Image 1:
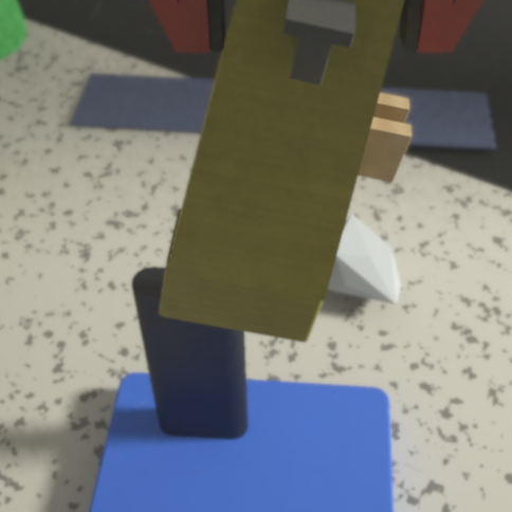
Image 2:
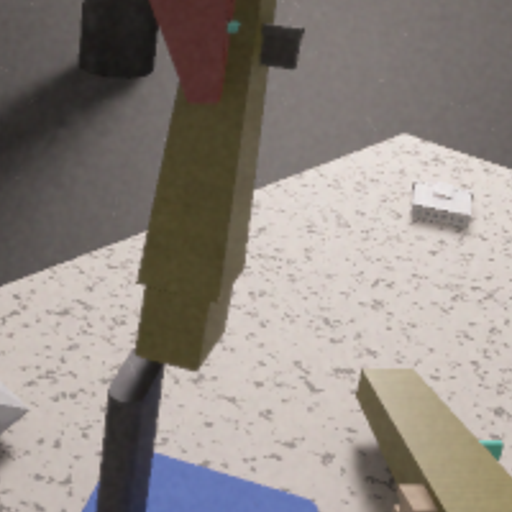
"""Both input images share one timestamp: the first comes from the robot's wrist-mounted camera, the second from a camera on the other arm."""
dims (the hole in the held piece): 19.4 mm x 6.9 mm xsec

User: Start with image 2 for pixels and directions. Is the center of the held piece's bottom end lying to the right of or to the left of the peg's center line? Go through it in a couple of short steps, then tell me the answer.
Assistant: Lower end at [181, 343], peg at [137, 373]
Gap along the axis ≈ 2.6 mm
Pushed straight on, it lands at [179, 355]
Its miss has a component of 39.5 px to the right
Scale that way ≈ 5.49 px/mm
Offset = 39.5 / 5.49 = 7.2 mm
=> Right

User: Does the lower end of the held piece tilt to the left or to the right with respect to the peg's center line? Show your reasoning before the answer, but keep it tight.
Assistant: Lower end at [181, 343]
50 mm back along its center line: [225, 77]
If it were straight, that would be at [216, 87]
The difference has a component of 8.9 px to the right
At about 5.94 px/mm, that's 8.9 / 5.94 = 1.5 mm
Its upper end leans asin(1.5 / 50) = 2° that way, so its lower end points to the left
=> Left

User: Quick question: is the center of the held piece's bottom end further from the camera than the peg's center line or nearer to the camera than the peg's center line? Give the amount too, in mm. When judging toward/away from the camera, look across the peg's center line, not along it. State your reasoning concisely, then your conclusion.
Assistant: Image 2: lower end at [181, 343], peg at [137, 373]
Image 1: lower end at [237, 301], peg at [186, 283]
Let g be the gap along the axis, d the offset away from image 2's camera, and s the offset to the right in image 2
s ≈ 7.2 mm
In image 2 it looks 6.5 mm out along the axis: 0.83 g + 0.55 d - 0.01 s = 6.5
In image 1 it looks 7.8 mm across the axis (right is positive): 1.0 d - 0.02 s = 7.8
Solving: g = 2.7 mm, d = 7.9 mm
=> 7.9 mm further

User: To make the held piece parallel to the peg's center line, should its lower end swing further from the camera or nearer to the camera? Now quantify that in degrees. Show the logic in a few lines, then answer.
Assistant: If it were straight, the held piece would be seen about 58° from end-on
It's seen about 69° from end-on
Its upper end leans 69 - 58 = 11° further from the camera, so its lower end points nearer to the camera
=> 11 degrees further

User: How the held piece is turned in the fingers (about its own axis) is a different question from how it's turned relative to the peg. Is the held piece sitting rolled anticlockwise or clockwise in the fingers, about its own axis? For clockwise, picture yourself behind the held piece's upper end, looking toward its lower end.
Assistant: Clockwise
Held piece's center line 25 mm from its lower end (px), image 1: [265, 194]
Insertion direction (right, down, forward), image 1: [0.00, 0.71, 0.71]
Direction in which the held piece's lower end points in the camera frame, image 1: [-0.19, 0.69, 0.70]
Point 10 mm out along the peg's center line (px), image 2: [143, 325]
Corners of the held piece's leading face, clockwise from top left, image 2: [167, 316], [225, 331], [197, 373], [132, 356]
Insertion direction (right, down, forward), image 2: [-0.06, 0.92, 0.40]
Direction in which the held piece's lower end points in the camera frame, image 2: [-0.12, 0.97, 0.23]
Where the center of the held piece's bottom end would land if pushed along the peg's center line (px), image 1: [237, 311]

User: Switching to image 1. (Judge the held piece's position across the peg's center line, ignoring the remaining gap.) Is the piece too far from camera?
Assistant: No

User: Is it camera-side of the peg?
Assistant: Yes.
